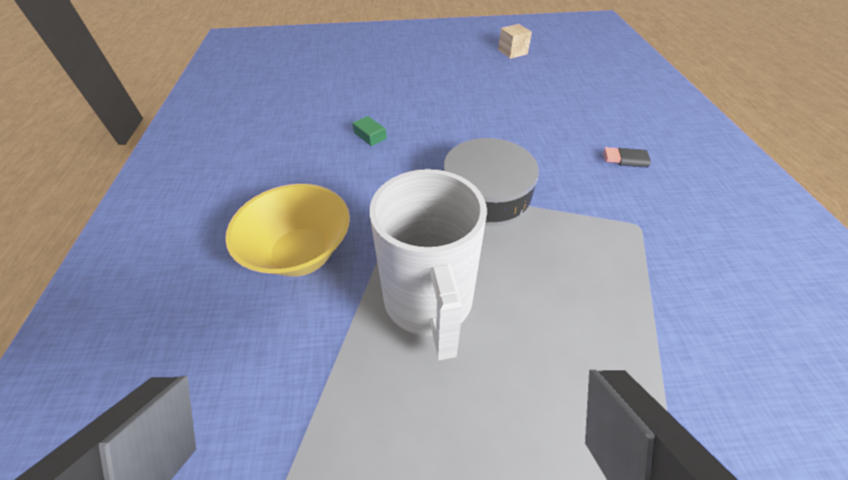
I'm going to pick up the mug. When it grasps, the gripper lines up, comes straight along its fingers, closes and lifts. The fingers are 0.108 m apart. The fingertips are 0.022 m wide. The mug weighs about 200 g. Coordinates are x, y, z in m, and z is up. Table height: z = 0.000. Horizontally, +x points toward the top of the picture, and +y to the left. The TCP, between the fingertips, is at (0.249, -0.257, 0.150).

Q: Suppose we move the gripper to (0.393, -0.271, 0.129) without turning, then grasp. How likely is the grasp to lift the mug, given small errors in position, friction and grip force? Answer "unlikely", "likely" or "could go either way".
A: unlikely

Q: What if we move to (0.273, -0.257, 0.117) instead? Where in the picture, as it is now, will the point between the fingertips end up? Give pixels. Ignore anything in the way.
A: (401, 372)

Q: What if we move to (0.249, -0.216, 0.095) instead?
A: (293, 455)

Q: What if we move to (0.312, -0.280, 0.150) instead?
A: (461, 236)

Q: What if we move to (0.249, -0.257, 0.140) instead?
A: (392, 420)
